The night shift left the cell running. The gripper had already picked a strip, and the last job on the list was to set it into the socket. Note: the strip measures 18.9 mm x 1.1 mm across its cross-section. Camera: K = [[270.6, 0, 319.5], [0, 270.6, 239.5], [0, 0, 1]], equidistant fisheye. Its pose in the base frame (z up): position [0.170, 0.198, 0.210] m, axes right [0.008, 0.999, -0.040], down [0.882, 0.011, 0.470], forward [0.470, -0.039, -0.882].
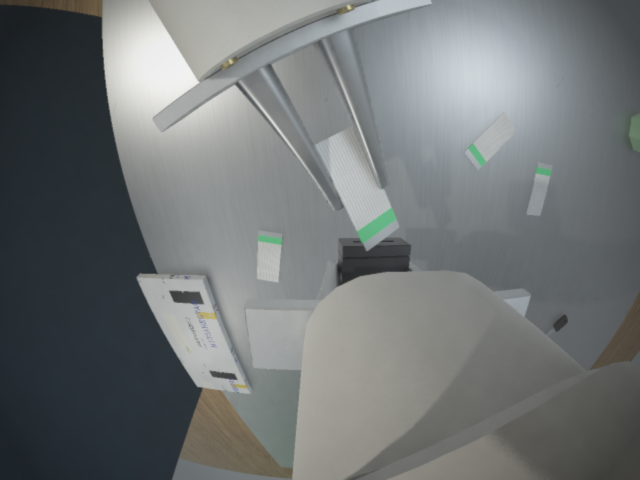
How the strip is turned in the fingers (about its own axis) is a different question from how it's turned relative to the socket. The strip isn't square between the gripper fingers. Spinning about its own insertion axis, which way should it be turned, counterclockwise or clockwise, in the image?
clockwise

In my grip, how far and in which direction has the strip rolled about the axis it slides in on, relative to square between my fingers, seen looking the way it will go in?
22° counterclockwise

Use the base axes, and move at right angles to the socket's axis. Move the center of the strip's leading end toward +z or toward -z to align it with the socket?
-z

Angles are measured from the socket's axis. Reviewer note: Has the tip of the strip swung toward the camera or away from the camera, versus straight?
The tip has swung 15° away from the camera.

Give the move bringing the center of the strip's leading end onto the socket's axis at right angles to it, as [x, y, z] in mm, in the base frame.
[2.7, -1.8, -11.7]

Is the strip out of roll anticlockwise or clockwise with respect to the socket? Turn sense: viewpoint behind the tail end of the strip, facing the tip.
Anticlockwise

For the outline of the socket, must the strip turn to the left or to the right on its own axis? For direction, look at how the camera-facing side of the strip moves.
Left

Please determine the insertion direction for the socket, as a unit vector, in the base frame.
[0.97, 0.00, 0.22]

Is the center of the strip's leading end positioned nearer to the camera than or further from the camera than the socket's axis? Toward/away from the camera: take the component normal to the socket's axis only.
Nearer

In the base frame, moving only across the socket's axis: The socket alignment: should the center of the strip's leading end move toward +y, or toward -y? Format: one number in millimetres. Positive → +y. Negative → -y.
-1.8

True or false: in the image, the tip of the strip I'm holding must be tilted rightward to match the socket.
False

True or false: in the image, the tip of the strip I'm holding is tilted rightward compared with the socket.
True
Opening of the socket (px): (374, 241)
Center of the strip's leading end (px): (383, 238)
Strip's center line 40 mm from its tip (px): (343, 152)
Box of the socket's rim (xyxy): [353, 240, 394, 242]
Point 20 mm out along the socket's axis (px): (376, 199)
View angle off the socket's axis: 75°
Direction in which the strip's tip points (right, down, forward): [0.45, 0.81, 0.37]
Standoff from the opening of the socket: 4.5 mm
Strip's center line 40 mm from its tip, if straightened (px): (386, 143)
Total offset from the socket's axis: 12.1 mm
